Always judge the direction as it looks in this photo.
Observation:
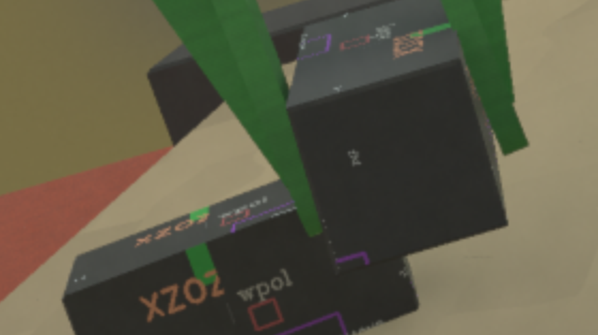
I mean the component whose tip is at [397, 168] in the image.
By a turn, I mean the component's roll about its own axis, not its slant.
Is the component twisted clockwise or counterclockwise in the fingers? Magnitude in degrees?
clockwise, 6 degrees
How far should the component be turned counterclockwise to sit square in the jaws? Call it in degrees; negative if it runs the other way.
6
